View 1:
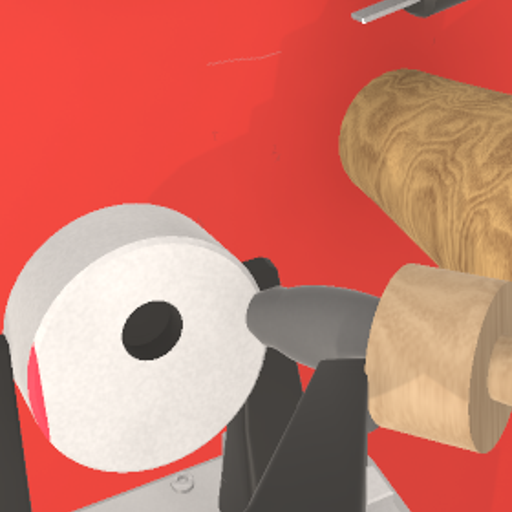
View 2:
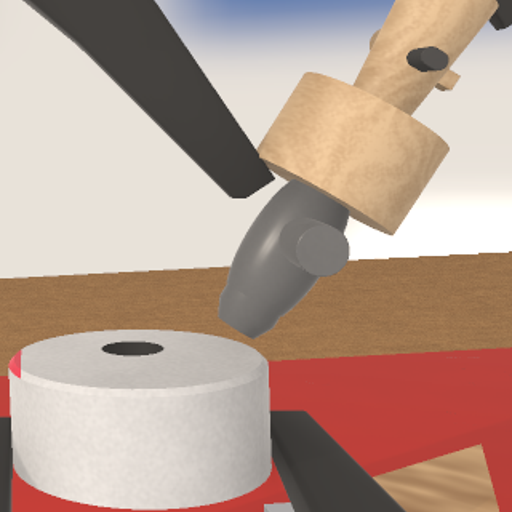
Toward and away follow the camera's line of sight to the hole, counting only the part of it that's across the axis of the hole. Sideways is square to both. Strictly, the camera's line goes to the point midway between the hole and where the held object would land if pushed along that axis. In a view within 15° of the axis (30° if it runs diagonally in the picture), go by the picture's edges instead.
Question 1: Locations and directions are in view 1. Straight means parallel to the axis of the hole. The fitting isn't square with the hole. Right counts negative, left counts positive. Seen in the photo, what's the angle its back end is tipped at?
-28°

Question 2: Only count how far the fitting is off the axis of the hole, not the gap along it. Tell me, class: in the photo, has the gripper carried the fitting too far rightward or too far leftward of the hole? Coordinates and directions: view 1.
It has carried it too far rightward.

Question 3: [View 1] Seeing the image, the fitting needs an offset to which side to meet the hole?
The left

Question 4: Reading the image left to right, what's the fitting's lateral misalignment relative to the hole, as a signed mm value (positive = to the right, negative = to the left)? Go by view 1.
+13 mm
